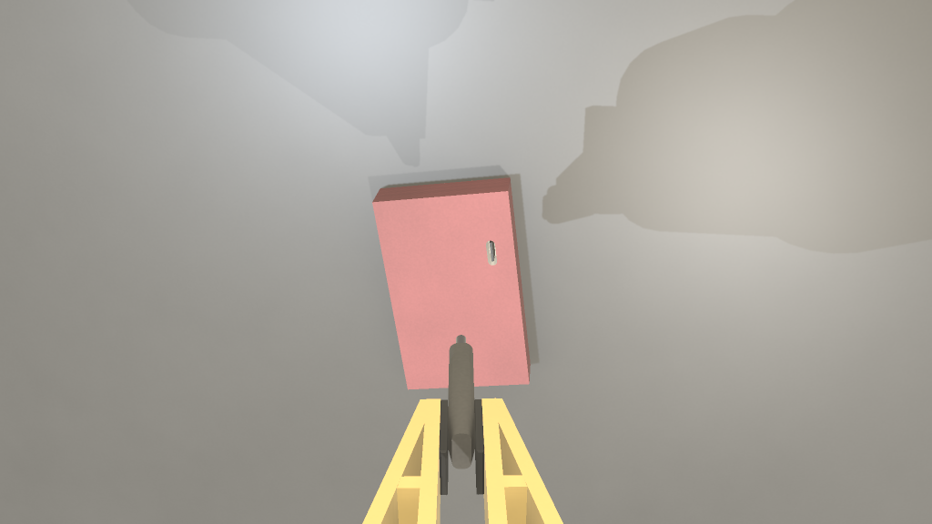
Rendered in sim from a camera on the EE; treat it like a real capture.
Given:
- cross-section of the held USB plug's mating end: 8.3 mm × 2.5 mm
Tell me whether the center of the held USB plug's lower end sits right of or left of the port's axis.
left
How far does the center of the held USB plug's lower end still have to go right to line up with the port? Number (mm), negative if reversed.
3
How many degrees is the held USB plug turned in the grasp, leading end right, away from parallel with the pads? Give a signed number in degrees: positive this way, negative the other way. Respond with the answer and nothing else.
0
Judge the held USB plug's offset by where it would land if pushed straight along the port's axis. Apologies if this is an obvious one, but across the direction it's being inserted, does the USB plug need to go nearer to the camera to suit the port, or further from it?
further
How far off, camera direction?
3 mm too close to the camera.
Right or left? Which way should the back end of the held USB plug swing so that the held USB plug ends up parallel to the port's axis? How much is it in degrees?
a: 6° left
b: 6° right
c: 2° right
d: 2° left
a
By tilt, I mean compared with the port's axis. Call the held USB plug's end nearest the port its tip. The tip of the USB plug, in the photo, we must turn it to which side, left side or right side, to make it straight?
right
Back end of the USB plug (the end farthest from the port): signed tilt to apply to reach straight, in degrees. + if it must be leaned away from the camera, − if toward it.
2°
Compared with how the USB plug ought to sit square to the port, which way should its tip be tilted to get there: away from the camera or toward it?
Toward it
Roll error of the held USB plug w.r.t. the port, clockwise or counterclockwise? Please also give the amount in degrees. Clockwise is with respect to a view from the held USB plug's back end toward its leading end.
clockwise, 7°
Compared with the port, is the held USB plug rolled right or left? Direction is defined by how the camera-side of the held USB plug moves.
right
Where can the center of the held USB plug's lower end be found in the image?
(461, 348)
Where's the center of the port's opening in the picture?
(491, 253)
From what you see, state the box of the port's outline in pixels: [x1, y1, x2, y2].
[485, 240, 497, 265]
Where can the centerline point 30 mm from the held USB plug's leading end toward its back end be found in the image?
(461, 422)
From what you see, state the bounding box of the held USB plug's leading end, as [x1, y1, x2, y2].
[455, 334, 466, 362]
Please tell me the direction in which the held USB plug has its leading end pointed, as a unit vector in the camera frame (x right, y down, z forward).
[-0.01, -0.42, 0.91]
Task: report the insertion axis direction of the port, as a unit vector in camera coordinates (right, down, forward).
[0.10, -0.44, 0.89]
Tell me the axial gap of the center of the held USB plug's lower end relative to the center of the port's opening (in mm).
63 mm
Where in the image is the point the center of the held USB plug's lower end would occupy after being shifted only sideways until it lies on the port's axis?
(472, 360)
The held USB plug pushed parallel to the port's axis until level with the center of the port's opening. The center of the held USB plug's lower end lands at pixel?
(482, 243)
